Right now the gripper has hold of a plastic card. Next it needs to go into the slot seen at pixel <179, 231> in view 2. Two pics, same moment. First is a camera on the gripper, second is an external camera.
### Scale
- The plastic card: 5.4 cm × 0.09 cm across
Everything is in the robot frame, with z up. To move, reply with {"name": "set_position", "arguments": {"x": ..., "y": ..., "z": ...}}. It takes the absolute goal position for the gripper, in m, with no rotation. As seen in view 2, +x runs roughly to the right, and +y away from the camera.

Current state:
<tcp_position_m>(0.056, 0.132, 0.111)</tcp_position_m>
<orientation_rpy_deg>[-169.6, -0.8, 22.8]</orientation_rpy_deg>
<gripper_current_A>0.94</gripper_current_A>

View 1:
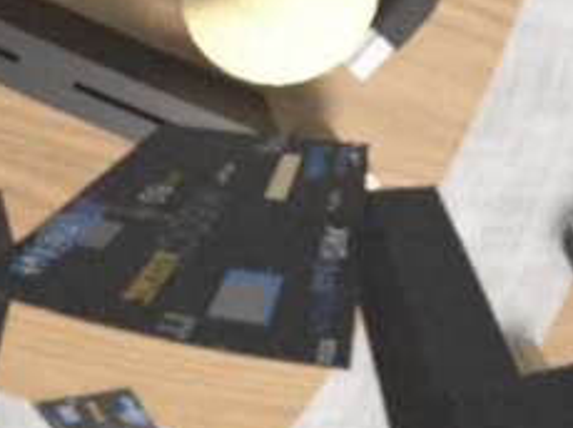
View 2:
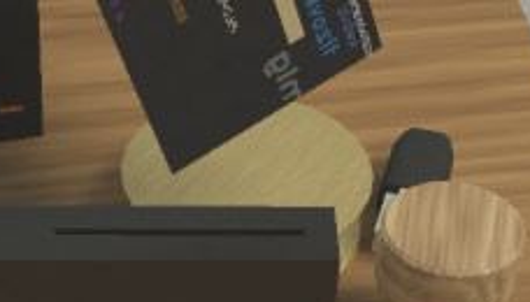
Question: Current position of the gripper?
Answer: (0.056, 0.132, 0.111)
